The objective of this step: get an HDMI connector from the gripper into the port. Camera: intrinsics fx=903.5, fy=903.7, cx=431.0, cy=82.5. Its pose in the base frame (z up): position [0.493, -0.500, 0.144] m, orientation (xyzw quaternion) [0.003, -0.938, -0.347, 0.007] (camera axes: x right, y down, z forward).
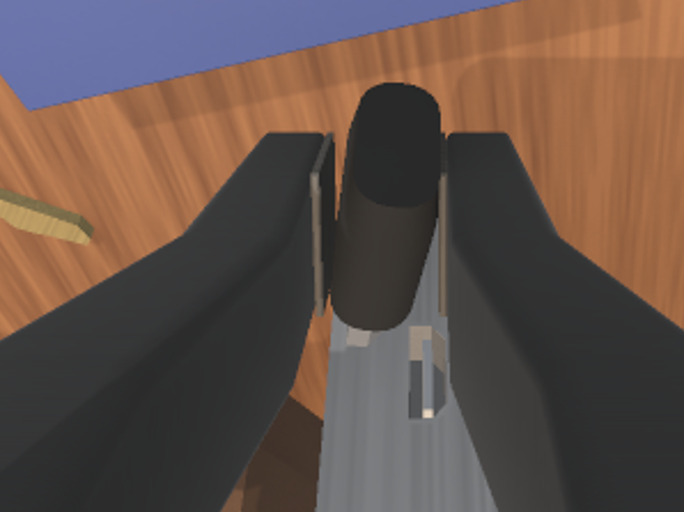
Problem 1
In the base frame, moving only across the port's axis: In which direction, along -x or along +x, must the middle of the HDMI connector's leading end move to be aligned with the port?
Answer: -x
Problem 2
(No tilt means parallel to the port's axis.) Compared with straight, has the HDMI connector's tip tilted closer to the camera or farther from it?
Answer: Farther from the camera.
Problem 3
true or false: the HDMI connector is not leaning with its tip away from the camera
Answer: false
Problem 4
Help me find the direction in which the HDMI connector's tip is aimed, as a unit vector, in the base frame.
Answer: [0.14, 0.98, -0.17]
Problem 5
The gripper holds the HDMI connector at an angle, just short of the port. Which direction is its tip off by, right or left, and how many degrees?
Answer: Left, 7.4 degrees
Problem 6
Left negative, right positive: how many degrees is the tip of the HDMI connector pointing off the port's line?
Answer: -7.4°
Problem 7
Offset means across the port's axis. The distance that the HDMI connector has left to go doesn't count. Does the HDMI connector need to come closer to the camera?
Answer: Yes.
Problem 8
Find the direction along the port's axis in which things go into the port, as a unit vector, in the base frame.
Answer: [0.00, 1.00, 0.00]
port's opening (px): (427, 370)
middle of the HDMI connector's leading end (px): (366, 296)
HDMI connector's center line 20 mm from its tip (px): (382, 217)
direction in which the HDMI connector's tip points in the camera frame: [-0.15, 0.63, 0.76]
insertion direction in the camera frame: [-0.01, 0.76, 0.65]
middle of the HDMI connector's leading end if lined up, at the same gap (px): (428, 300)
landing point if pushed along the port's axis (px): (371, 366)
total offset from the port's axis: 8.2 mm
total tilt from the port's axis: 12.6°
